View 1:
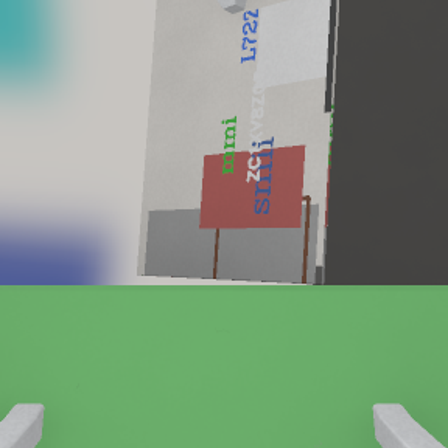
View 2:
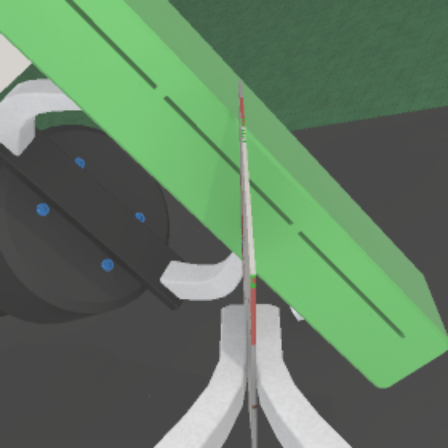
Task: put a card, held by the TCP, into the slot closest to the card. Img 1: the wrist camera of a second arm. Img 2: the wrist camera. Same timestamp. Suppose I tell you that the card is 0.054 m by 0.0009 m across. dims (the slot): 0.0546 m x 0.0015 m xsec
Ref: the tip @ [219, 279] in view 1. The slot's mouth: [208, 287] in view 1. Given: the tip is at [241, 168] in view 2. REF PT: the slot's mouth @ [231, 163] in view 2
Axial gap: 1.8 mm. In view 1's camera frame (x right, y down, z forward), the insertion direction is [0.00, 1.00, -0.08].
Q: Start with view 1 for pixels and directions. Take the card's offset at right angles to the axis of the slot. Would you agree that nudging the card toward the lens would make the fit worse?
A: No
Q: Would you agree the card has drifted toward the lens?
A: No
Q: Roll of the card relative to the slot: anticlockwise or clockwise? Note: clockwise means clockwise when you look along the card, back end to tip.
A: clockwise
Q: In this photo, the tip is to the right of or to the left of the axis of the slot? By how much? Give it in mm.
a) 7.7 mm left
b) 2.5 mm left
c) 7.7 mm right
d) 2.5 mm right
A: d
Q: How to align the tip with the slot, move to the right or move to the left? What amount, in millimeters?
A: left, 2.5 mm
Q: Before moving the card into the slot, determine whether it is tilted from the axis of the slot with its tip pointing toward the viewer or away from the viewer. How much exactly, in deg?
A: away, 1 deg
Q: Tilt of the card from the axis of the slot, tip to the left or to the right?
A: left
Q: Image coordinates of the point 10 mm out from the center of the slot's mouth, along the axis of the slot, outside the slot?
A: [208, 242]
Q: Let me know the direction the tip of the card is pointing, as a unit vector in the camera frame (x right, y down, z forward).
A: [-0.07, 1.00, -0.07]
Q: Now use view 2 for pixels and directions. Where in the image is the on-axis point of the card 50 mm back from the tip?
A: [247, 274]
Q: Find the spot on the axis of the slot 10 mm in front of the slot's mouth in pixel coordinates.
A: [230, 179]
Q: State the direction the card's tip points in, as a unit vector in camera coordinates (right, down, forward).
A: [-0.02, -0.53, 0.85]
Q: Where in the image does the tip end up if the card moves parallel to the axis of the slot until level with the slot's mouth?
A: [241, 166]
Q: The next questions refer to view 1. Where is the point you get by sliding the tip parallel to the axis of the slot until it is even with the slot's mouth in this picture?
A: [219, 287]
